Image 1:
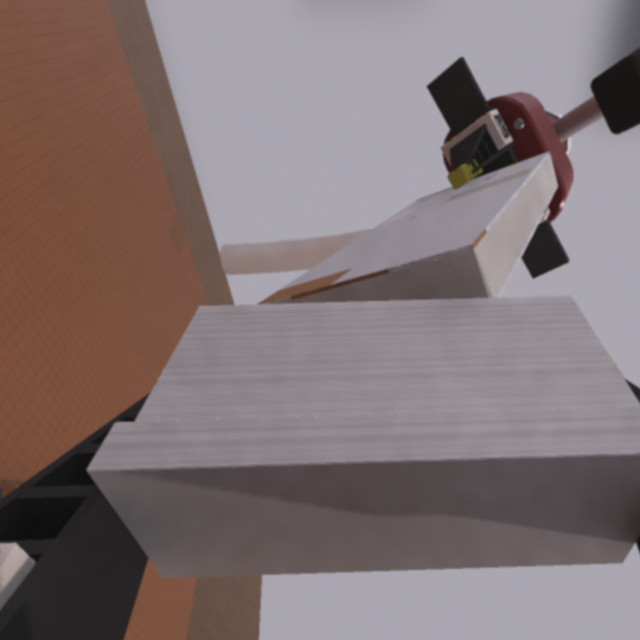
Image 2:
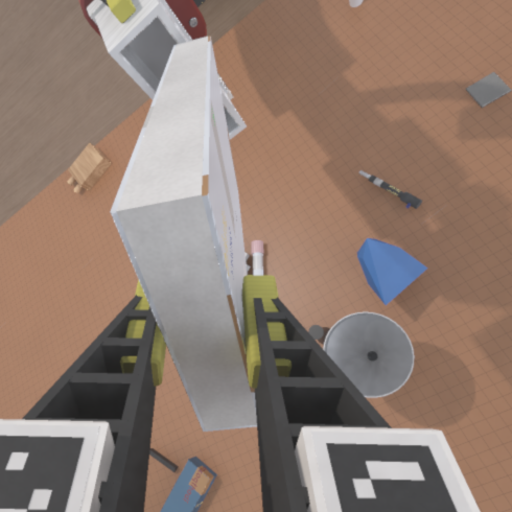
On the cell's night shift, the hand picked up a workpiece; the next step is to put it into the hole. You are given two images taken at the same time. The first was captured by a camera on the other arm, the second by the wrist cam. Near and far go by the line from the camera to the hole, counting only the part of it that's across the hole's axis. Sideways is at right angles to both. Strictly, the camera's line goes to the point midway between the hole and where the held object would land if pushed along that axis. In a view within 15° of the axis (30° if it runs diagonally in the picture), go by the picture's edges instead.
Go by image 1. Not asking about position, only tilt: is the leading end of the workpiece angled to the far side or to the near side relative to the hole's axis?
Near side
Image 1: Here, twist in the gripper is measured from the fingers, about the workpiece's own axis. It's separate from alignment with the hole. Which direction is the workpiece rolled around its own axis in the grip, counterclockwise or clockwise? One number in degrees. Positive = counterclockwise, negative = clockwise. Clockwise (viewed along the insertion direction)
12.8
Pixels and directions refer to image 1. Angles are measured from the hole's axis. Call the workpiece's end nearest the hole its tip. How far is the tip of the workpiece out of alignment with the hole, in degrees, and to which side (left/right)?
24.6 degrees, left
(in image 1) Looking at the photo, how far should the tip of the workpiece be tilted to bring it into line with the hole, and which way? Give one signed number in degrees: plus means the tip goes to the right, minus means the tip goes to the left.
24.6°
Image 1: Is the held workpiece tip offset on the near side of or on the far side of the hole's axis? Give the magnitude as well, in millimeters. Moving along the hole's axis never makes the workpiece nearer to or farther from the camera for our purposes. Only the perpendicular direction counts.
1.7 mm to the near side
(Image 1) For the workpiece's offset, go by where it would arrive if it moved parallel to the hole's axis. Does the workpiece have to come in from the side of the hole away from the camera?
No
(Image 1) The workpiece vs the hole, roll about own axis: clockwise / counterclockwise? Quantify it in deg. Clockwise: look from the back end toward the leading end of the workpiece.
23.5° clockwise
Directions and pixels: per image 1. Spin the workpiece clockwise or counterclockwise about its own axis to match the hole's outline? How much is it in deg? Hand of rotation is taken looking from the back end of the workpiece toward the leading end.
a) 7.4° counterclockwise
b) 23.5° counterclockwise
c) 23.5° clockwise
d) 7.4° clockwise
b
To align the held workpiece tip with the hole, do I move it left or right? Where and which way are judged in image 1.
Right
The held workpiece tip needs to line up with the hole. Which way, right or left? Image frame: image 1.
Right
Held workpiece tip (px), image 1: (357, 309)
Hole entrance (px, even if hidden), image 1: (387, 351)
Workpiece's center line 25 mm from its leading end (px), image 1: (397, 272)
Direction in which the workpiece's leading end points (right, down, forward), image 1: [-0.39, 0.49, -0.78]
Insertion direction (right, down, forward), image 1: [0.02, 0.63, -0.78]
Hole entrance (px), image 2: (187, 94)
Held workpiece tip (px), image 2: (208, 119)
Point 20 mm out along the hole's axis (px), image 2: (201, 120)
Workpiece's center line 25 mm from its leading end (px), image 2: (208, 140)
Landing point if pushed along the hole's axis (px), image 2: (198, 101)
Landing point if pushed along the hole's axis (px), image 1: (355, 345)
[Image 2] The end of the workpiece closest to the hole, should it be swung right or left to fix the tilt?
It should be swung left.
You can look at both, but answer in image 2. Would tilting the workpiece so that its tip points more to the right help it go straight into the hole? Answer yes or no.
no
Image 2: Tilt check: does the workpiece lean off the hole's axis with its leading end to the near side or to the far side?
Far side
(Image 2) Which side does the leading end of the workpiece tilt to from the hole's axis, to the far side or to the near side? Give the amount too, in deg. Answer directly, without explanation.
23.3° to the far side
